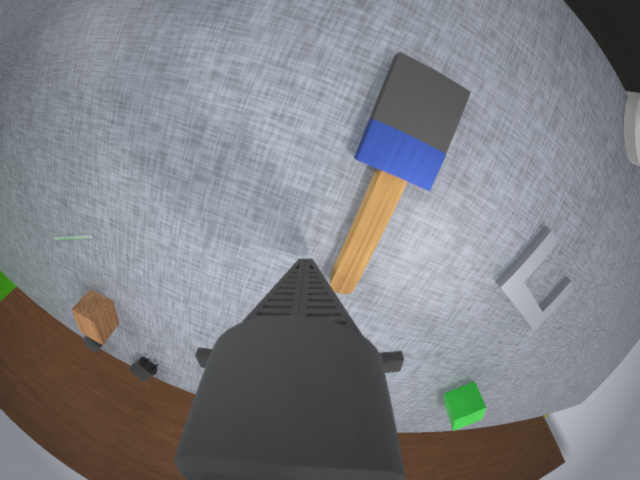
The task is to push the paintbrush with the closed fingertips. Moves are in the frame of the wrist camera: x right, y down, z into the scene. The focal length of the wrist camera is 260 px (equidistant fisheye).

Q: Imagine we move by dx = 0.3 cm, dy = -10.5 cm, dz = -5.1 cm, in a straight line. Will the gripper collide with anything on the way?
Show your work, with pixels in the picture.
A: Path of the gripper's tip: [305, 261] to [307, 80]
Height above the table: 0.7 cm to 0.7 cm
Nothing is in the way.
Answer: No.

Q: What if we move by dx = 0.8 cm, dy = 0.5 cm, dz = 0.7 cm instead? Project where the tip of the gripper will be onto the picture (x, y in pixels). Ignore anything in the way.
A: [317, 266]
